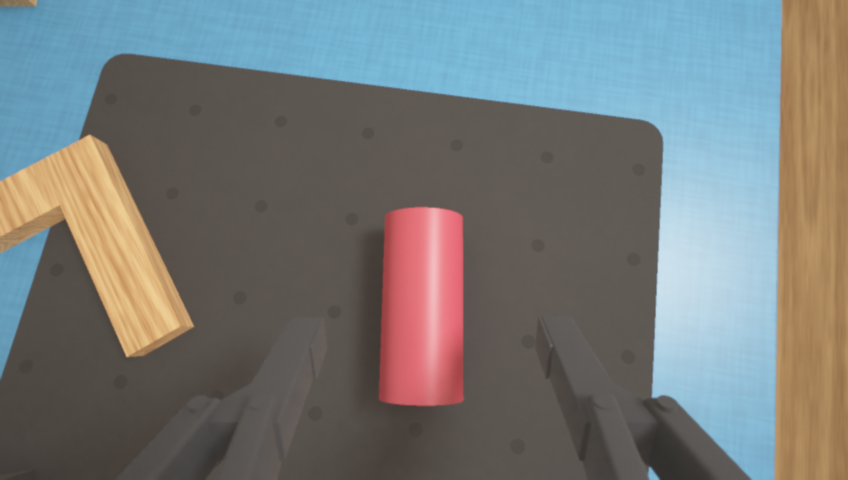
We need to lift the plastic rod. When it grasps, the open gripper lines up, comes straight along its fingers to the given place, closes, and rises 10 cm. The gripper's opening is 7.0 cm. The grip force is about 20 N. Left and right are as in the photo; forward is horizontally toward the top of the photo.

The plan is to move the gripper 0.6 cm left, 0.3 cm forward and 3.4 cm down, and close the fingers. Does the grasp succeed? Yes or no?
No

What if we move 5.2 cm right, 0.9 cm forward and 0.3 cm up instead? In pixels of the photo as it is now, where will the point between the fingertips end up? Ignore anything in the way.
(588, 304)

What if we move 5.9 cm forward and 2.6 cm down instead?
(430, 188)

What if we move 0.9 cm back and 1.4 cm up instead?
(430, 363)

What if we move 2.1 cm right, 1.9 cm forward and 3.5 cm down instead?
(480, 288)

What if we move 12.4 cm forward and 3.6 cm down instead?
(429, 60)

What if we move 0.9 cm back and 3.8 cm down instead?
(430, 357)

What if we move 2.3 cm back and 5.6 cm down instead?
(430, 388)

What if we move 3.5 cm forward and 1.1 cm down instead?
(430, 237)
